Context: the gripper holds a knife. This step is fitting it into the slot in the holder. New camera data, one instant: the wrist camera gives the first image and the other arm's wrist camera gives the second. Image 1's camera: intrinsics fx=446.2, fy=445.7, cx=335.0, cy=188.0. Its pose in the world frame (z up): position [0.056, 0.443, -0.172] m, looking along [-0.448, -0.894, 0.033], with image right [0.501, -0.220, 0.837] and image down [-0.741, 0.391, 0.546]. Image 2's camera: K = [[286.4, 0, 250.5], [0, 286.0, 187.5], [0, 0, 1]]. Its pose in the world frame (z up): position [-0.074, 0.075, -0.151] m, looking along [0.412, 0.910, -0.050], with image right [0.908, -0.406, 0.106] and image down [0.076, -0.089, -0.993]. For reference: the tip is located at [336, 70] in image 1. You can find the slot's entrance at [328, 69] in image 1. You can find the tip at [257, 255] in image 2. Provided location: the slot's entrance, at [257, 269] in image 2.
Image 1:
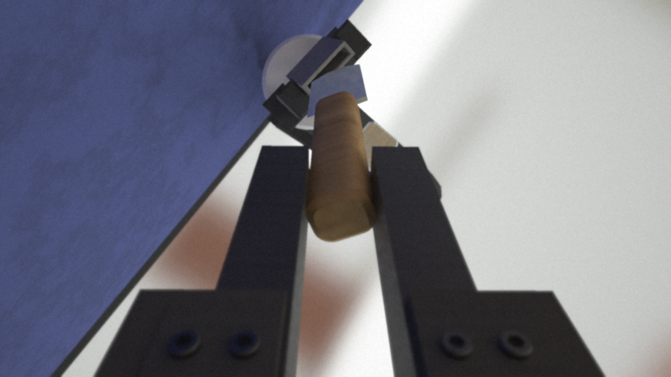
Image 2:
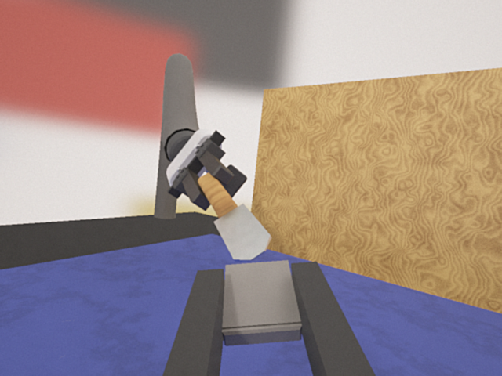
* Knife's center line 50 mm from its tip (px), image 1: [337, 102]
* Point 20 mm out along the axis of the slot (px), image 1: [341, 74]
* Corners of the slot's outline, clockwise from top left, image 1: [344, 46], [350, 53], [313, 92], [307, 85]
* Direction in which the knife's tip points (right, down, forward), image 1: [-0.01, -0.50, 0.87]
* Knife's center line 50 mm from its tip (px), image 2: [232, 217]
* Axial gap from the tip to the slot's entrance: 10.2 mm
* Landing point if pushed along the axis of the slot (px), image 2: [259, 269]
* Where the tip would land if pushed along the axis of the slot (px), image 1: [329, 68]
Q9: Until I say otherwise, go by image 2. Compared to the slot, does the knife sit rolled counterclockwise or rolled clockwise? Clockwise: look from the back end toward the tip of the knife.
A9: Clockwise
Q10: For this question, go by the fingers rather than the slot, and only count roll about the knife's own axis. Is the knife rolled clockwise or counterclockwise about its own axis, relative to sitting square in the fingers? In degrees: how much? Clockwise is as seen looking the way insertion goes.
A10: Counterclockwise, 22°
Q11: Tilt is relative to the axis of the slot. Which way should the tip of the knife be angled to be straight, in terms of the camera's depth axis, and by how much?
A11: Away from the camera, 7°
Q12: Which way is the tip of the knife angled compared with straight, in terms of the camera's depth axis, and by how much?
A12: Toward the camera, 7°
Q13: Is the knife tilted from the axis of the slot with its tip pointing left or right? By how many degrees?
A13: Right, 19°
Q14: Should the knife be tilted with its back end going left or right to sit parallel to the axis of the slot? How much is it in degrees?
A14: Right, 19°
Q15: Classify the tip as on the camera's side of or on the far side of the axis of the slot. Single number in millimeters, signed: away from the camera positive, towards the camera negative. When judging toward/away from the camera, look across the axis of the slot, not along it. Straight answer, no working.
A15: +0.2
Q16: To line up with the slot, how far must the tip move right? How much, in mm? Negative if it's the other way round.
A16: -0.9
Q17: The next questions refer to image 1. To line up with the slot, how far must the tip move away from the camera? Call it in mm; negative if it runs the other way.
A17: -0.2
